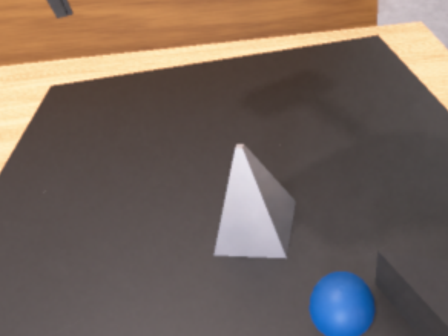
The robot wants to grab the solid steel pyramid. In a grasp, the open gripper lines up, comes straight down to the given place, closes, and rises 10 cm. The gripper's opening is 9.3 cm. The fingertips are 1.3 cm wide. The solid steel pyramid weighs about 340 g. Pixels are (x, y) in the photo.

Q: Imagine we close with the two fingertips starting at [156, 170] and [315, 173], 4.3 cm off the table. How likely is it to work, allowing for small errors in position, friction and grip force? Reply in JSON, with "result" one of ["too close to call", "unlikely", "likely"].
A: {"result": "likely"}
